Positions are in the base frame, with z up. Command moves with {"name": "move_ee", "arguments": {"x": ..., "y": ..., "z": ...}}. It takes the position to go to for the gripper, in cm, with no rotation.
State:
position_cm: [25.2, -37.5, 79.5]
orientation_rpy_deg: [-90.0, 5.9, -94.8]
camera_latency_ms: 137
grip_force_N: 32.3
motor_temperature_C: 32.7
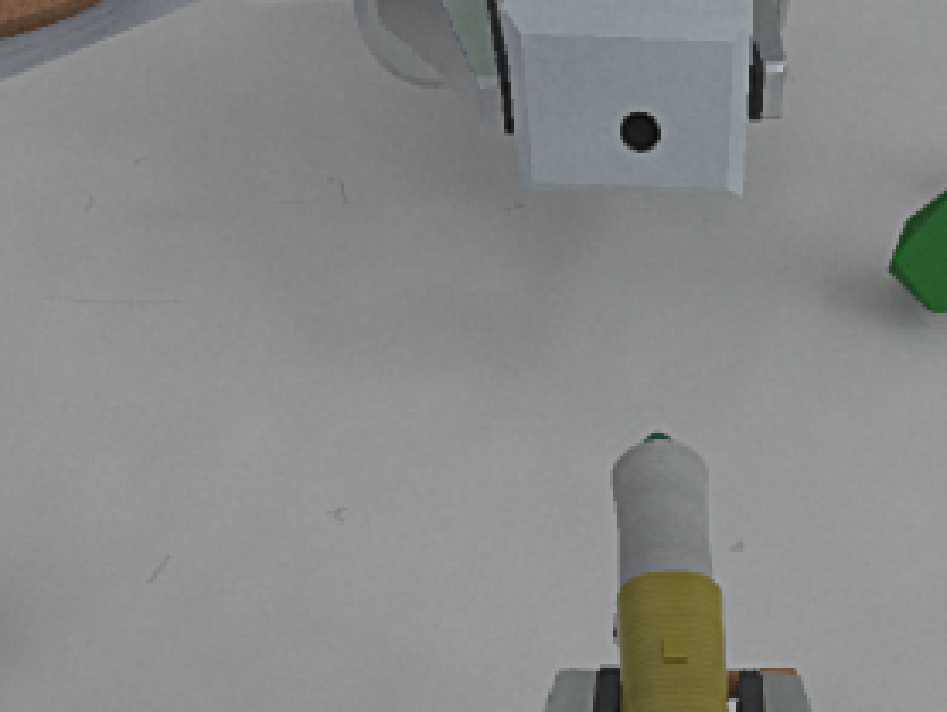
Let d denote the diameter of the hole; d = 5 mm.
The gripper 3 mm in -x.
{"name": "move_ee", "arguments": {"x": 24.9, "y": -37.5, "z": 79.5}}
